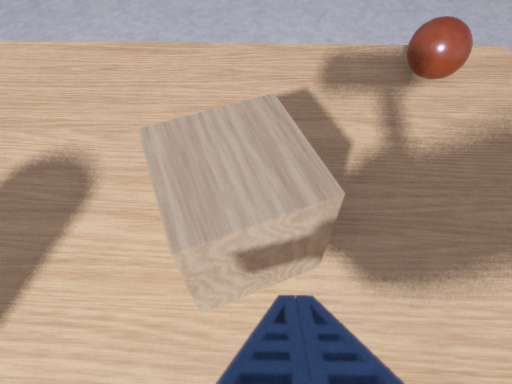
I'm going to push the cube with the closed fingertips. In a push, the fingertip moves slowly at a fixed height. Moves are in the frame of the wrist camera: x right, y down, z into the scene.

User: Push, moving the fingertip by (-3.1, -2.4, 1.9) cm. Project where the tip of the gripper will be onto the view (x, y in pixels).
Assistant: (204, 221)

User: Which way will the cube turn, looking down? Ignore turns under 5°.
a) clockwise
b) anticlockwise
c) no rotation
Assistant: a

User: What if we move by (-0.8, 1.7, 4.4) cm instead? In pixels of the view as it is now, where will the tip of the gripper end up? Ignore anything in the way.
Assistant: (265, 310)

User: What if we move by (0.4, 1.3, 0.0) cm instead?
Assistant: (306, 350)

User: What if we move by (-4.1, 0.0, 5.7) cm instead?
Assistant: (196, 265)
